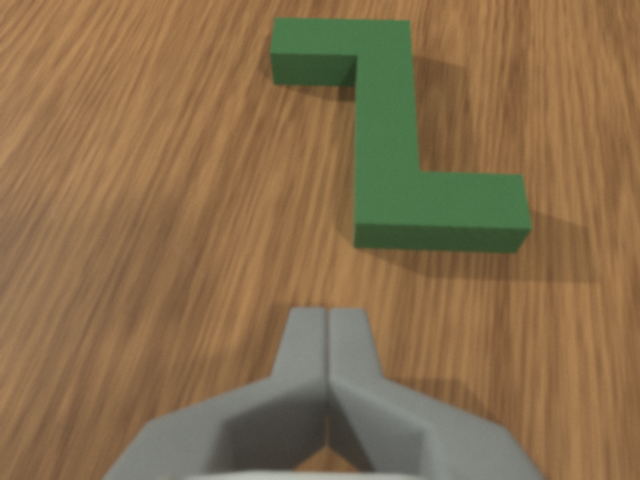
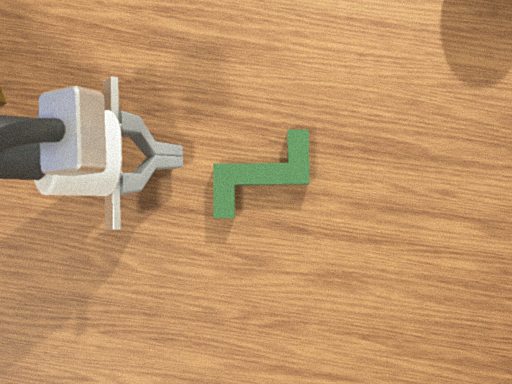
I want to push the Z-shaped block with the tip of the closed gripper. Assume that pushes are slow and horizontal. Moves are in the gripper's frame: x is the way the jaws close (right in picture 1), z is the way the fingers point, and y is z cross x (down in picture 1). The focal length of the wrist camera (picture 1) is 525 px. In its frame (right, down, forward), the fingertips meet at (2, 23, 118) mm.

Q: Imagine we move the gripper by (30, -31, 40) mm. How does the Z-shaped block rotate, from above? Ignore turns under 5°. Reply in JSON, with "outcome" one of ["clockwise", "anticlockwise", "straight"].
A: {"outcome": "anticlockwise"}

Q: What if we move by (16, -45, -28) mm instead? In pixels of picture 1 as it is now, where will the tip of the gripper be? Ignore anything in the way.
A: (441, 188)

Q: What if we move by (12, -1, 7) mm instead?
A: (381, 321)
